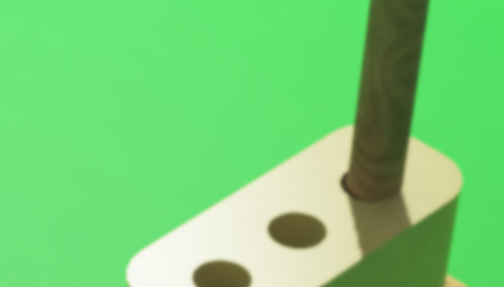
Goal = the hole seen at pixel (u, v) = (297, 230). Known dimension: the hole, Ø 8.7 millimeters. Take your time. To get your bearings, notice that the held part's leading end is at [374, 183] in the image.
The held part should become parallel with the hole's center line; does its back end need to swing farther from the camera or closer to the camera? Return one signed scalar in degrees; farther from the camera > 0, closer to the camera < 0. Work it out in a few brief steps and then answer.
Tip at [374, 183]
30 mm back along its center line: [398, 11]
If it were straight, that would be at [398, 11]
The difference has a component of 0.0 px farther from the camera
At about 4.13 px/mm, that's 0.0 / 4.13 = 0.0 mm
Its back end leans asin(0.0 / 30) = 0° that way
=> 0
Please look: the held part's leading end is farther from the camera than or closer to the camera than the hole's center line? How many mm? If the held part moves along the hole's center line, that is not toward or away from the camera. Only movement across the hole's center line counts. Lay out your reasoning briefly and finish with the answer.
Tip at [374, 183], hole at [297, 230]
Gap along the axis ≈ 1.2 mm
Pushed straight in, it lands at [373, 190]
Its miss has a component of 48.3 px farther from the camera
Scale that way ≈ 4.32 px/mm
Offset = 48.3 / 4.32 = 11.2 mm
=> Farther, 11.2 mm
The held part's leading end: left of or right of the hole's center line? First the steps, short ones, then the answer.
Tip at [374, 183], hole at [297, 230]
Gap along the axis ≈ 1.2 mm
Pushed straight in, it lands at [373, 190]
Its miss has a component of 71.2 px right
Scale that way ≈ 7.05 px/mm
Offset = 71.2 / 7.05 = 10.1 mm
=> Right
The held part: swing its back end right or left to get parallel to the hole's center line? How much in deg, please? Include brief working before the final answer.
Tip at [374, 183]
30 mm back along its center line: [398, 11]
If it were straight, that would be at [398, 11]
The difference has a component of 0.0 px right
At about 7.44 px/mm, that's 0.0 / 7.44 = 0.0 mm
Its back end leans asin(0.0 / 30) = 0° that way
=> 0°
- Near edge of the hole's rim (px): [294, 249]
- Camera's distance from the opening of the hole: 37.2 cm
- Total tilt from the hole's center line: 0°
